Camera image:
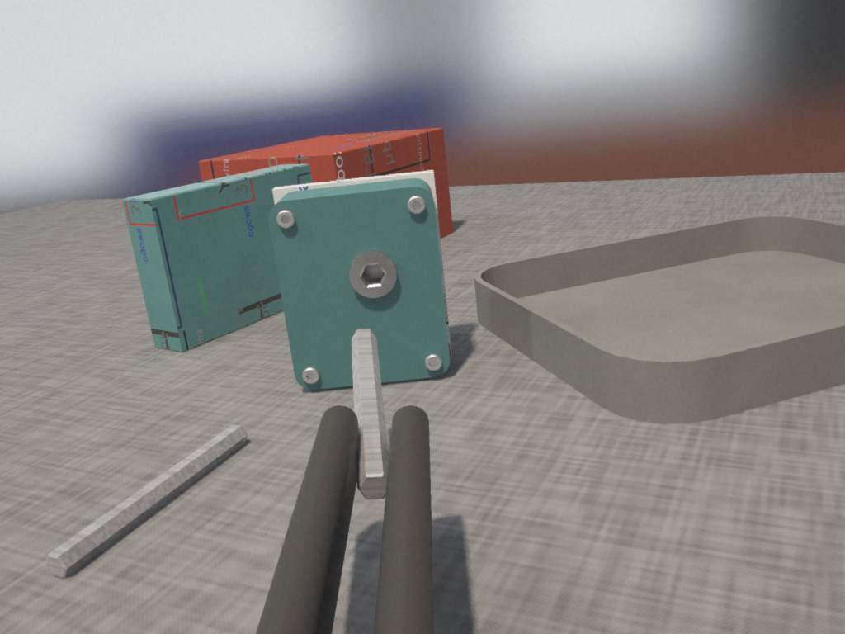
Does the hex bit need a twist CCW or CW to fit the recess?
It needs a 6° twist CCW.
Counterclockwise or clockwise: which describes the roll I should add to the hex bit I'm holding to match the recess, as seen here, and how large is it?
Counterclockwise, 6°.
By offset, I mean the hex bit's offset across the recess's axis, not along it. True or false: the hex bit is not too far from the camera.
False
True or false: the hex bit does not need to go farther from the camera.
True
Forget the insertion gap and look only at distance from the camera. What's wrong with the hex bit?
Too far from the camera.
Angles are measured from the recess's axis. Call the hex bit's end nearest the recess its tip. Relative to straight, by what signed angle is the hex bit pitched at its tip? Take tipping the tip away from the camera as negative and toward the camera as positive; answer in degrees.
+5°
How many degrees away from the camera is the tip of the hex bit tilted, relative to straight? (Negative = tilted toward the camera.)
-5°
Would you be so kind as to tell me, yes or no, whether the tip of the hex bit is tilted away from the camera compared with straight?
No
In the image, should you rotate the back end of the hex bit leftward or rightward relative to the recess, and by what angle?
Leftward, 6°
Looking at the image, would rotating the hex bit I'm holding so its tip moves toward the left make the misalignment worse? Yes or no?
Yes
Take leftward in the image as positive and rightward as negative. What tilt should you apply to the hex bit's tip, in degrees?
-6°
